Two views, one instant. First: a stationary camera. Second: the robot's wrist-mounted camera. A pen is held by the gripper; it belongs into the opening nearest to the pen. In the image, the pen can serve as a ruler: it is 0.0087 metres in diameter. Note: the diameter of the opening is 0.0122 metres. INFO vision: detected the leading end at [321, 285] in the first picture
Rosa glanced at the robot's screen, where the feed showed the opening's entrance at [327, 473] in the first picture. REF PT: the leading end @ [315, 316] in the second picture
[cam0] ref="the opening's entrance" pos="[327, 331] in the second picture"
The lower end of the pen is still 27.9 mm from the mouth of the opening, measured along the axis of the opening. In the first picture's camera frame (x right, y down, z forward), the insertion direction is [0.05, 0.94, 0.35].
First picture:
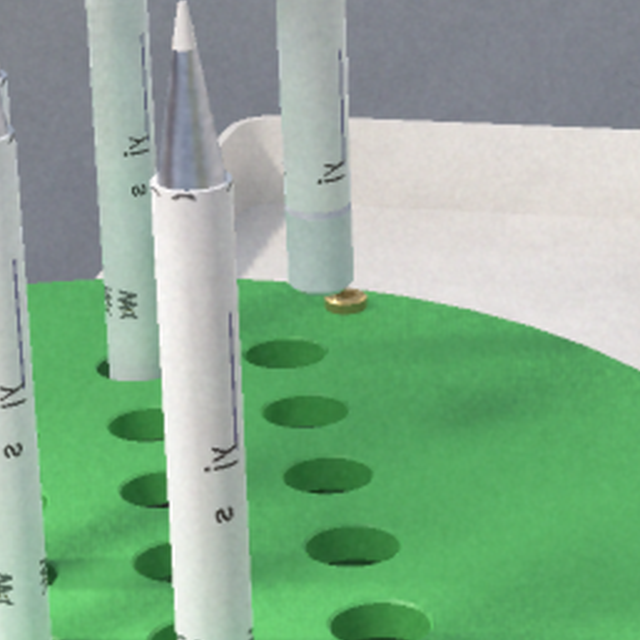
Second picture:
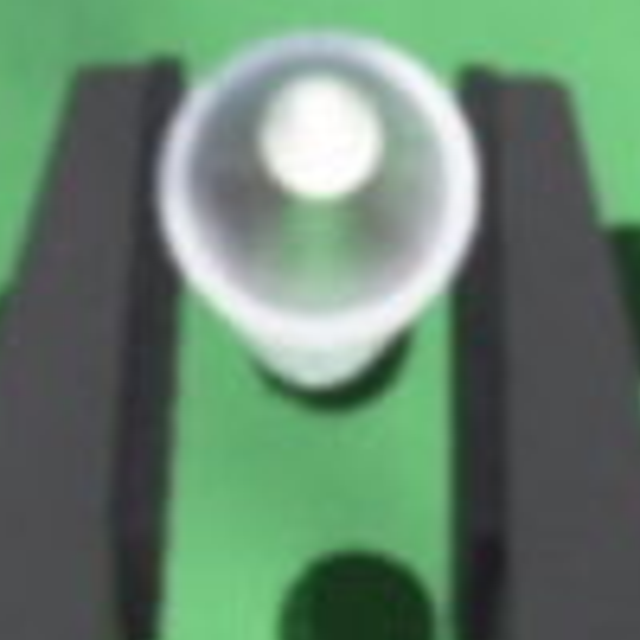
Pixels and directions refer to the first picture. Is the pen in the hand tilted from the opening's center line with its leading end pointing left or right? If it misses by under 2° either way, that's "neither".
neither
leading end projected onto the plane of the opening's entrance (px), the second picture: [345, 331]

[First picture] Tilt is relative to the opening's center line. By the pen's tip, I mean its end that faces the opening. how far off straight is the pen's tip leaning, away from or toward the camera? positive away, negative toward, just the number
+5°

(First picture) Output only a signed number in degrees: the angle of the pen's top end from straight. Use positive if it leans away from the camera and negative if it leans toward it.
-5
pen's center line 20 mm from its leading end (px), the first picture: [316, 146]

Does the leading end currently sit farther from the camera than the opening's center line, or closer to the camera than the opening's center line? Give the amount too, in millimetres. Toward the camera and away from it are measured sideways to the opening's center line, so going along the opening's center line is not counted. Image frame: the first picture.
1 mm closer

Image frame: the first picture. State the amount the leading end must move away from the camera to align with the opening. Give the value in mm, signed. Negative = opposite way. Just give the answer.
1
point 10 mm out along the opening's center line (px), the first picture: [325, 405]
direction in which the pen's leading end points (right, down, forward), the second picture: [-0.02, 0.08, 1.00]
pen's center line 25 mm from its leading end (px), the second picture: [315, 301]
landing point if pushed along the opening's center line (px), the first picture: [328, 477]
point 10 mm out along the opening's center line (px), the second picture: [317, 326]

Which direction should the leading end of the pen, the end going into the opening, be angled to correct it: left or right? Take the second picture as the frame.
right

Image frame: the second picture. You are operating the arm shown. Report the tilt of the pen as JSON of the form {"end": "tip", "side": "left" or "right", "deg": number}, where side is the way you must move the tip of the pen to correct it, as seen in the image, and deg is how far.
{"end": "tip", "side": "right", "deg": 5}

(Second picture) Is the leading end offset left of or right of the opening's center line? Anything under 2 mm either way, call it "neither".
neither
